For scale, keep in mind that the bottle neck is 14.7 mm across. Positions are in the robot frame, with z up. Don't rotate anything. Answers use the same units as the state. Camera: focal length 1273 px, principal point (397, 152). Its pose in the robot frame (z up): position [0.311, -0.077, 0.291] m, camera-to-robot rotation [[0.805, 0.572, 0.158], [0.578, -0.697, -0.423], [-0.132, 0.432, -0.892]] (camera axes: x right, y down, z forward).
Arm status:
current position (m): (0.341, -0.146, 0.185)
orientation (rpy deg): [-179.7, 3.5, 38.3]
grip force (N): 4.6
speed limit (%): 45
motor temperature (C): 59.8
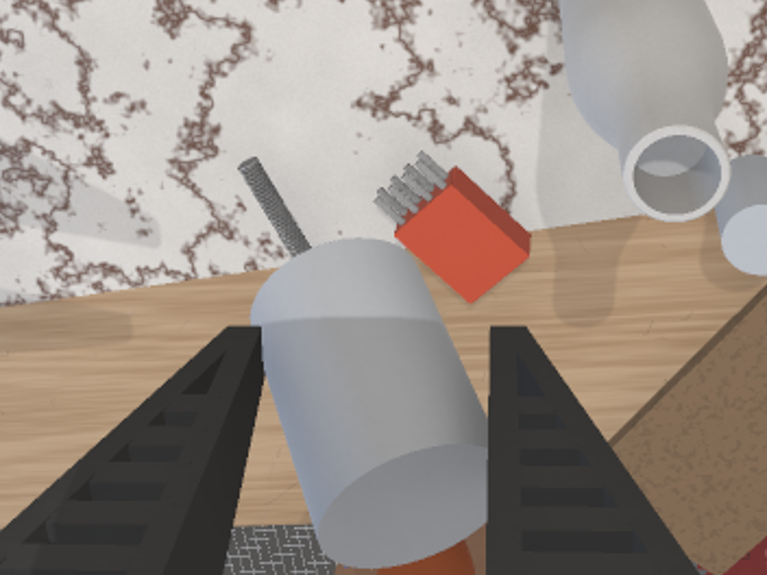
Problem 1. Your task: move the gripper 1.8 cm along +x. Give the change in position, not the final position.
(0.018, 0.000, 0.000)
